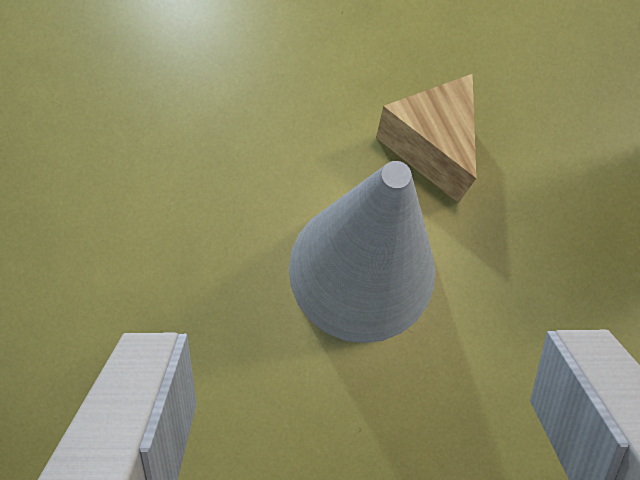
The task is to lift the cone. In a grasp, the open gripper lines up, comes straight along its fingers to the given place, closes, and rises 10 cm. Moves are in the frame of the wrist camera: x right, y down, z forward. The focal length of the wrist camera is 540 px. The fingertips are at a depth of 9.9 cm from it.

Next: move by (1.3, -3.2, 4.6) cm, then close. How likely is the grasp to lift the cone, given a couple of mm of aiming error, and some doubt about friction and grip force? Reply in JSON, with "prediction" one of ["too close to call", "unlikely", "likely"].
{"prediction": "unlikely"}

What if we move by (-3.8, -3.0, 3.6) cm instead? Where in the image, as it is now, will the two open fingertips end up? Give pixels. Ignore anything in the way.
(74, 213) and (327, 212)

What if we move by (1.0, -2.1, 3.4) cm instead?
(266, 248) and (521, 247)

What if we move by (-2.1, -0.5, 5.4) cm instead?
(161, 305) and (384, 304)

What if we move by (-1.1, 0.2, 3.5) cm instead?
(180, 344) and (435, 343)

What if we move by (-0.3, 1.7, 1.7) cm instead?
(199, 431) and (492, 428)

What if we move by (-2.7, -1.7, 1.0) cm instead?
(69, 271) and (384, 269)
